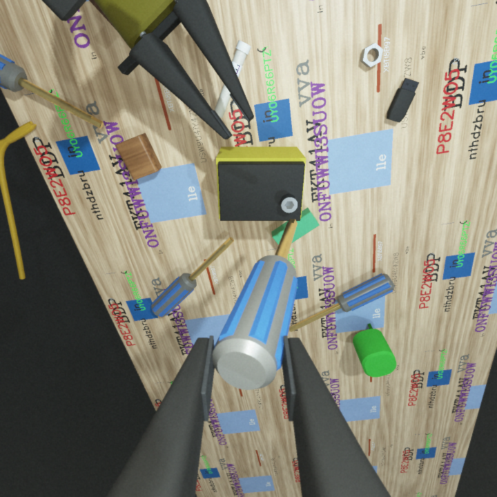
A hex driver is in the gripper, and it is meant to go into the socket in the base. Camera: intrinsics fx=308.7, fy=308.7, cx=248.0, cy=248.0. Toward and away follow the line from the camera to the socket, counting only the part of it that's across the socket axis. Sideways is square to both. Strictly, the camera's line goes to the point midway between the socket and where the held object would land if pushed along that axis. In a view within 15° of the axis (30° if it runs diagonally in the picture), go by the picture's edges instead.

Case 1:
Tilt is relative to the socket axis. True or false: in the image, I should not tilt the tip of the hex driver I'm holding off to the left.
False
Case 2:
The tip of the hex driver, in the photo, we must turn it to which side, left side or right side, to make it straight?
left
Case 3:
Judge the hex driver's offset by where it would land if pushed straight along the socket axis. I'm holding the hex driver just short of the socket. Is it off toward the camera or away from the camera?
It's off toward the camera.
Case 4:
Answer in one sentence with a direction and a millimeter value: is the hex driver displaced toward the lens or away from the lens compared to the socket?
It is displaced 1.4 mm toward the lens.
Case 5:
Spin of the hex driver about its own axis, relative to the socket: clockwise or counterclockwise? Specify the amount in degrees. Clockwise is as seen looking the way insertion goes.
Hard to tell from this view: somewhere between 17 degrees clockwise and 12 degrees counterclockwise. I'd look again from closer, or from another side.
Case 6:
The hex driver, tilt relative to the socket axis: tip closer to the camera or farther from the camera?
farther
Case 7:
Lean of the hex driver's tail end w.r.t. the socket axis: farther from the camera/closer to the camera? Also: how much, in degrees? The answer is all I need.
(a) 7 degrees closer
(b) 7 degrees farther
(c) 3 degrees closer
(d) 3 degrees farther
a
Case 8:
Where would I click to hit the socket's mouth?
[289, 205]
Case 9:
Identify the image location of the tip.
[292, 222]
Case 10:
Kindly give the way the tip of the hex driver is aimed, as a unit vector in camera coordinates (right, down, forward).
[0.24, -0.42, 0.87]
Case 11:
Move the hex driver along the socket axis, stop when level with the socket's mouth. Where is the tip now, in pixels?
[286, 204]
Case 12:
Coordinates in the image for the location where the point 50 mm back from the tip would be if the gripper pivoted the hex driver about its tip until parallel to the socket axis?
[302, 254]
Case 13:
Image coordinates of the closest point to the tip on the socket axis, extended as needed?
[295, 223]
